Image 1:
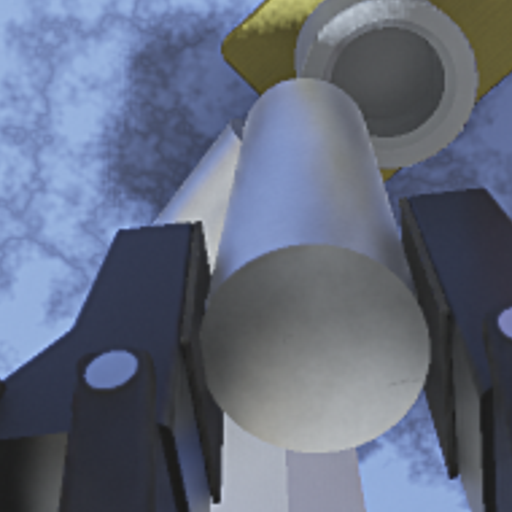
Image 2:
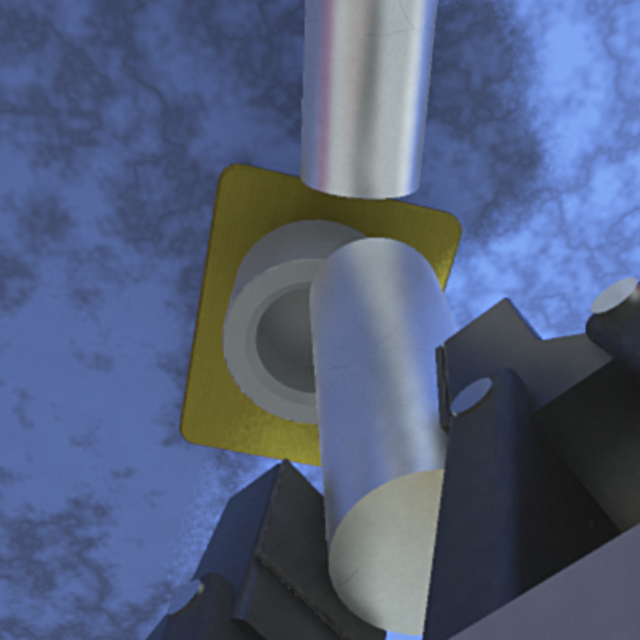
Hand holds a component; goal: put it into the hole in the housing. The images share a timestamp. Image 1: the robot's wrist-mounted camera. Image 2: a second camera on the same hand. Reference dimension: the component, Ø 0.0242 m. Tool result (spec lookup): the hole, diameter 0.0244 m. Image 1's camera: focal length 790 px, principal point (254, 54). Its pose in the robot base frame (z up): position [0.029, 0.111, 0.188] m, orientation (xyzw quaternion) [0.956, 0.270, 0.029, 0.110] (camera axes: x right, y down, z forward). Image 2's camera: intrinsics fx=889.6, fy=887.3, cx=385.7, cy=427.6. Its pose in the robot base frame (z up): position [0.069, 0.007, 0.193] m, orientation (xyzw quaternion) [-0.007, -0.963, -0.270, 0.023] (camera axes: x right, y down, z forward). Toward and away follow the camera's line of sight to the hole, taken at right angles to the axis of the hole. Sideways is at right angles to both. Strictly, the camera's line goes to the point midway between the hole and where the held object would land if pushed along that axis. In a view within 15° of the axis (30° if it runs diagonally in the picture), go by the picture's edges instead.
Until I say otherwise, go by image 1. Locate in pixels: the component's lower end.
(305, 138)
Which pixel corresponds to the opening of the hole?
(389, 85)
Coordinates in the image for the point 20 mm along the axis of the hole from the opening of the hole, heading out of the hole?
(406, 114)
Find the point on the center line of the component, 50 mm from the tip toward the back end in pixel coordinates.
(309, 250)
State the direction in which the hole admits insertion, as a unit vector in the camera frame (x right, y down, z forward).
[0.00, -0.23, 0.97]
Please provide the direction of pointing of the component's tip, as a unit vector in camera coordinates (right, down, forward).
[0.05, -0.20, 0.98]
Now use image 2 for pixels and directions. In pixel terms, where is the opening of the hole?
(314, 346)
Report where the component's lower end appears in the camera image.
(375, 301)
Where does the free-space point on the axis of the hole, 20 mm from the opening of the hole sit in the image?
(312, 393)
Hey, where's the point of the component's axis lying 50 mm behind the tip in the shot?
(408, 445)
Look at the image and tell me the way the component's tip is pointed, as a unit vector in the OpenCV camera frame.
[-0.10, -0.52, 0.85]
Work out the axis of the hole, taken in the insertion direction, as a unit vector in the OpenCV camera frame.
[-0.05, -0.52, 0.85]
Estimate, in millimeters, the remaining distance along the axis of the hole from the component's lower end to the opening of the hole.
13.5 mm
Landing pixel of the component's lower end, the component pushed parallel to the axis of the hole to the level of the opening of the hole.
(372, 273)
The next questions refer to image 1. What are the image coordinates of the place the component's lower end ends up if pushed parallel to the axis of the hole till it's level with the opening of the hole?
(301, 117)
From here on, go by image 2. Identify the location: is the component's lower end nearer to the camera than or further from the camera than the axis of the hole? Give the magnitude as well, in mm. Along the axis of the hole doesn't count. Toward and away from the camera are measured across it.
nearer, 15.7 mm
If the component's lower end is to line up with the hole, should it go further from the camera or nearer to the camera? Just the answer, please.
further
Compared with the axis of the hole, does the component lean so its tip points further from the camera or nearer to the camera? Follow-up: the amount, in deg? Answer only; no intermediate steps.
0 degrees
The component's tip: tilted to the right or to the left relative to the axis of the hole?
left
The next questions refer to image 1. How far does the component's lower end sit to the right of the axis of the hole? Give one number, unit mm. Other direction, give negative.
-19.7
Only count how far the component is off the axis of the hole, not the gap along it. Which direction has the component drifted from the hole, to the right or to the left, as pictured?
It has drifted to the left.
